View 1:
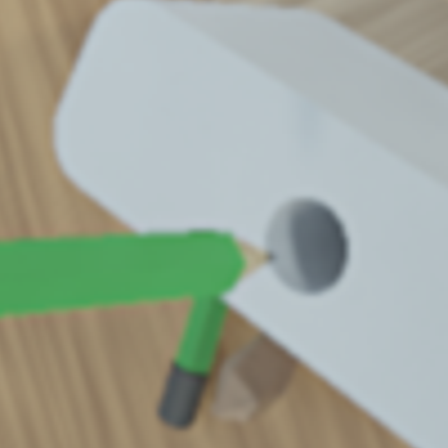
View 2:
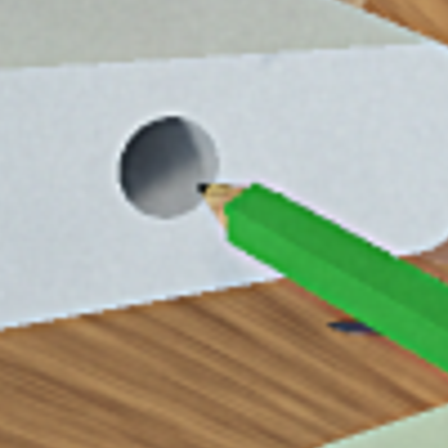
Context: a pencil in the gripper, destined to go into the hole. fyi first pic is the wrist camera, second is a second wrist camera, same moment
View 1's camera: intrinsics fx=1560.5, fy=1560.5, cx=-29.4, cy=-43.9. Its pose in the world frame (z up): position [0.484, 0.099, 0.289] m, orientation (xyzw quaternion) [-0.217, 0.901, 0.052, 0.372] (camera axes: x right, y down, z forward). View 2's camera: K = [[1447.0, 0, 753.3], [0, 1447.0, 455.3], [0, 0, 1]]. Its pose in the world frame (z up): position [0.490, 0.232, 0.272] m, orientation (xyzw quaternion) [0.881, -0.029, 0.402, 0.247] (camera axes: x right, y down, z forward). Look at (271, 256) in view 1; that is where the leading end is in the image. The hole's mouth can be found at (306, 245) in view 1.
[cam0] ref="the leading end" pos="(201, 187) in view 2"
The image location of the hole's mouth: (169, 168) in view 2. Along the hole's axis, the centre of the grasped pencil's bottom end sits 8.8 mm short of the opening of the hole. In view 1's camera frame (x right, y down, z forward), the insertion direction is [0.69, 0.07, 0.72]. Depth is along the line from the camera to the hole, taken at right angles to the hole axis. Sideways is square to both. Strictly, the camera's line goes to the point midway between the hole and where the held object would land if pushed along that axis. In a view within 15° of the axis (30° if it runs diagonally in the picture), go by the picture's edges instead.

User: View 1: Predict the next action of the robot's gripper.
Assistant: It's lined up and straight, so guide it straight in.
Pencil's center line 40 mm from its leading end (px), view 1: (62, 272)
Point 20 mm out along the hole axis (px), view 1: (219, 256)
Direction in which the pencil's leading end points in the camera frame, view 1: [0.71, 0.09, 0.69]
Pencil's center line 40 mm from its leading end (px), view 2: (409, 305)
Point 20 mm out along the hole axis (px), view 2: (256, 220)
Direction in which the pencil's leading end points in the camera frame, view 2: [-0.75, -0.41, 0.52]
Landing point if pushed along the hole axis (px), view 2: (164, 165)
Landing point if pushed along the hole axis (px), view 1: (308, 252)
